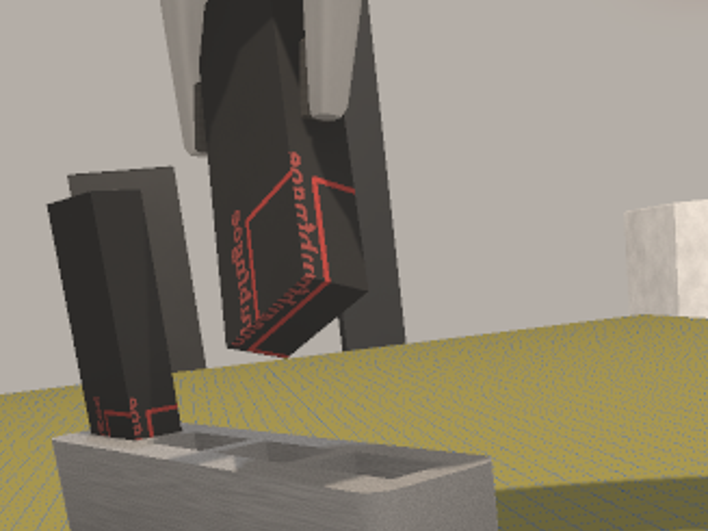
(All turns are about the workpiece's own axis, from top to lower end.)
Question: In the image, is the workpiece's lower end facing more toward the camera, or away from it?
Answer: toward
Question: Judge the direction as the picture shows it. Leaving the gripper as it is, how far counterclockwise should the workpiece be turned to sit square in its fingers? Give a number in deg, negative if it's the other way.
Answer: -4
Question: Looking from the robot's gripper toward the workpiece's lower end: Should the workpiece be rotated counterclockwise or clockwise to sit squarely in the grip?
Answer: counterclockwise
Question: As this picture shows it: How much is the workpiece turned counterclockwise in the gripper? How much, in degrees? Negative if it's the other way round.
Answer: 4
